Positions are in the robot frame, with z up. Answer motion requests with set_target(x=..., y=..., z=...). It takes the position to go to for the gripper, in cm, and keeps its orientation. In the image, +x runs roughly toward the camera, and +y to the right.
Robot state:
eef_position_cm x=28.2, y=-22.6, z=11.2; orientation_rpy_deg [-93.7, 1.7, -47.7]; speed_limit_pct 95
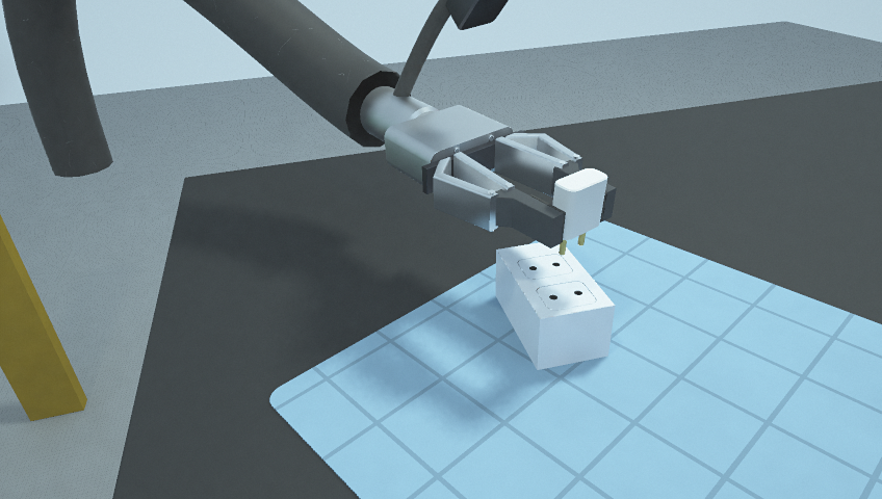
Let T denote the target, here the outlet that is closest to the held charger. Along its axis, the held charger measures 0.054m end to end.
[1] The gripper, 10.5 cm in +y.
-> set_target(x=28.2, y=-12.1, z=11.2)
